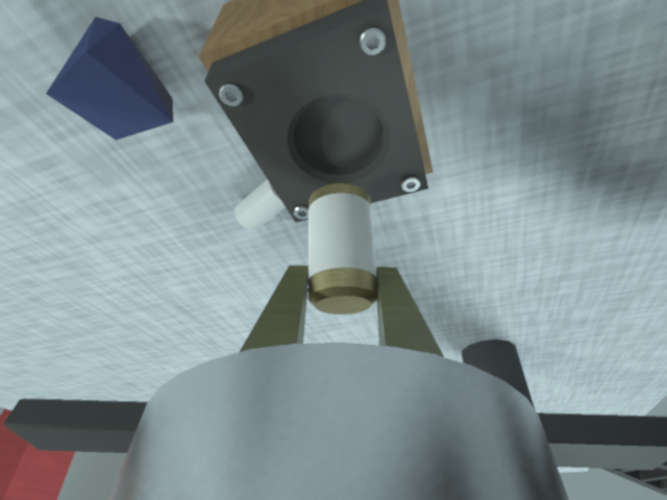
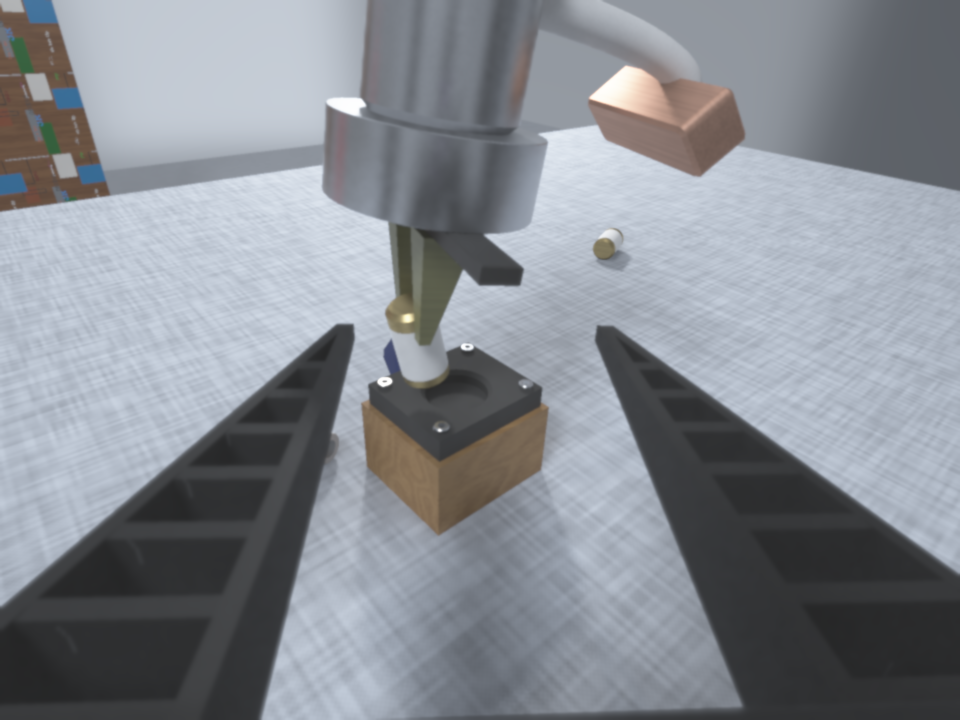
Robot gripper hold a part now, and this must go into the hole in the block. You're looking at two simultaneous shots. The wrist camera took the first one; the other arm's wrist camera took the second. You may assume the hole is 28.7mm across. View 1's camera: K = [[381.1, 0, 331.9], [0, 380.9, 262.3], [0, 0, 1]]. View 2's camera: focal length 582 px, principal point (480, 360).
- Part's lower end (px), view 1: (339, 197)
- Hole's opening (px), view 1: (338, 143)
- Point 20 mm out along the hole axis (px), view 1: (338, 186)
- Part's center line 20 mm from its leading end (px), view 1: (341, 251)
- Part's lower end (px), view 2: (427, 376)
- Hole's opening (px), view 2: (456, 388)
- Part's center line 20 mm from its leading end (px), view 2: (417, 339)
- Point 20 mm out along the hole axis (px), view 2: (457, 350)
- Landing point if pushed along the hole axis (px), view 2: (427, 395)
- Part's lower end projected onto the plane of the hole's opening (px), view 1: (339, 177)
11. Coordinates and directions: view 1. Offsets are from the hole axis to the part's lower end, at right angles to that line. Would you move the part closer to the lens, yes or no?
Yes
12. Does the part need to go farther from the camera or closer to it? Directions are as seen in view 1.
Closer to the camera, by 13.7 mm.
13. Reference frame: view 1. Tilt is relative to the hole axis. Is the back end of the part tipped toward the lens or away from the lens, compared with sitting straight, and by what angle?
Away from the lens, 12°
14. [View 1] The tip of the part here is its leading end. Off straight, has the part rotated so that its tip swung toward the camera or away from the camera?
Toward the camera
